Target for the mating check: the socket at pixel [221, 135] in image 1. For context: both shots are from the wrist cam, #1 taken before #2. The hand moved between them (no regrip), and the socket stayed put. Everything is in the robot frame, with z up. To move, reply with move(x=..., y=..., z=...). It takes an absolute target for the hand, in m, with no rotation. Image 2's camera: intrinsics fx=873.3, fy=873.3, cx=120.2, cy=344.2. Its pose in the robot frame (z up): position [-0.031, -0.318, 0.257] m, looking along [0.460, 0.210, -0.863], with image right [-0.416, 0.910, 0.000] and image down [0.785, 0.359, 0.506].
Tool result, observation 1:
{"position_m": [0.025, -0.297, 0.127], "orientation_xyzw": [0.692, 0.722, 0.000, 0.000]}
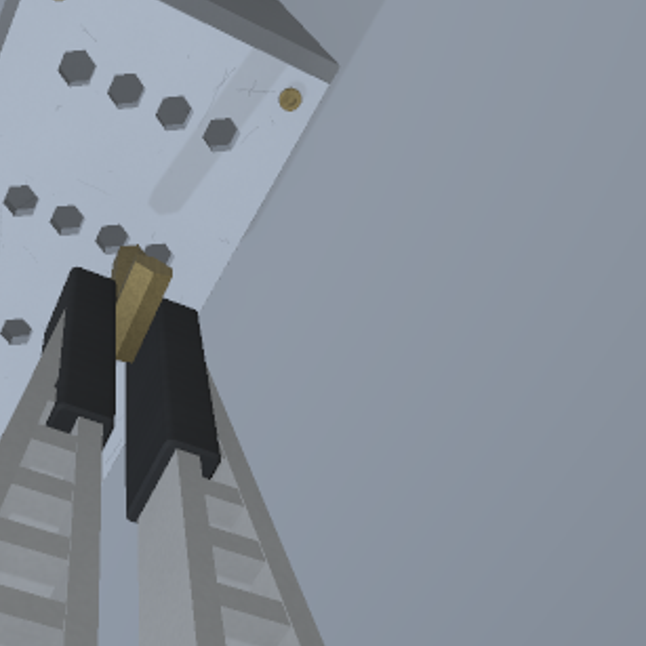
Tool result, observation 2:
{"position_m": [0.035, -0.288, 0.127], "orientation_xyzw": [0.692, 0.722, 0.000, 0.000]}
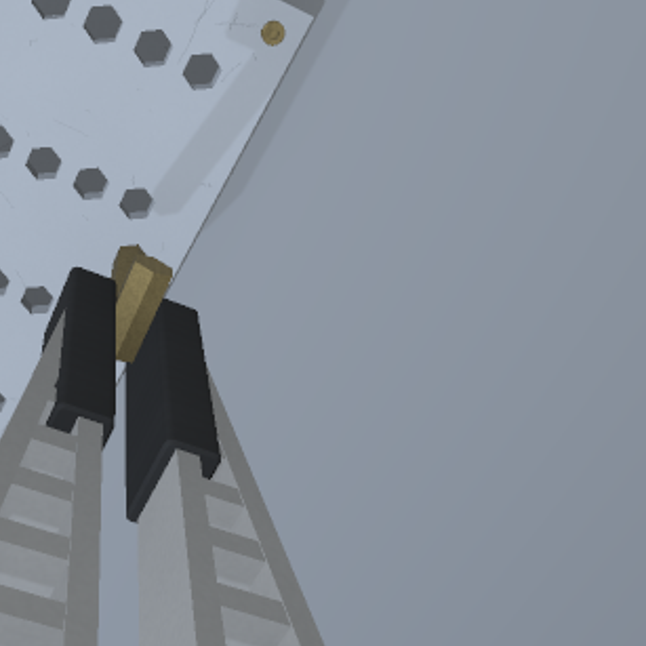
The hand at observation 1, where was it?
[0.025, -0.297, 0.127]
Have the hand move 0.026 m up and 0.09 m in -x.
move(x=-0.055, y=-0.288, z=0.153)
